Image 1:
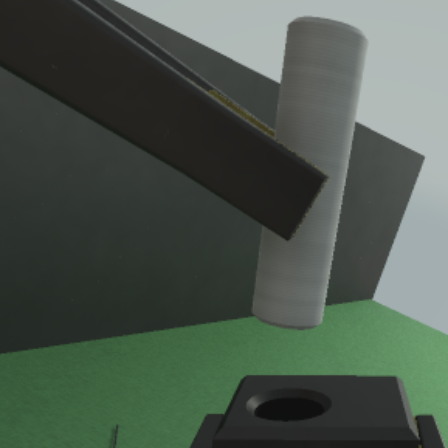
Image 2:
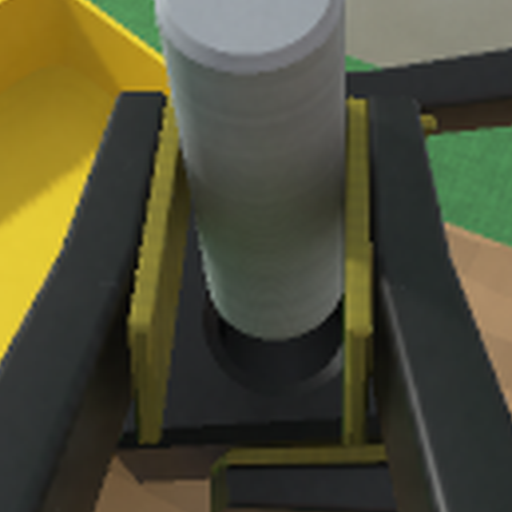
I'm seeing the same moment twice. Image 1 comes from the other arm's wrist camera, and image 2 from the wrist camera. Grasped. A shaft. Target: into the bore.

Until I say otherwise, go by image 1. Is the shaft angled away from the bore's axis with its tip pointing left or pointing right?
left
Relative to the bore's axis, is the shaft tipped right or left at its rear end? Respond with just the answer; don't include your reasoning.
right
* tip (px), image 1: (286, 320)
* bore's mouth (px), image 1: (289, 403)
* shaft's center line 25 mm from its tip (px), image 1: (303, 202)
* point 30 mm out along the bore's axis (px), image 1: (285, 272)
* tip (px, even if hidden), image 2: (277, 278)
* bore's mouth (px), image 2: (281, 316)
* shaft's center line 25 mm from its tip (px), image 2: (266, 172)
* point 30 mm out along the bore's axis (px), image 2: (277, 251)
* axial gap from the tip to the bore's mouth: 19.4 mm
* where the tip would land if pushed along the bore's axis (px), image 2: (280, 317)
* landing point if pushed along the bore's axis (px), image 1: (288, 403)
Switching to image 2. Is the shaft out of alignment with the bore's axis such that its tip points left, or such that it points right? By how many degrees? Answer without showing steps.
1° right
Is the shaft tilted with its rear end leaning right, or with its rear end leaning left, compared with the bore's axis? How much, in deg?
1° left
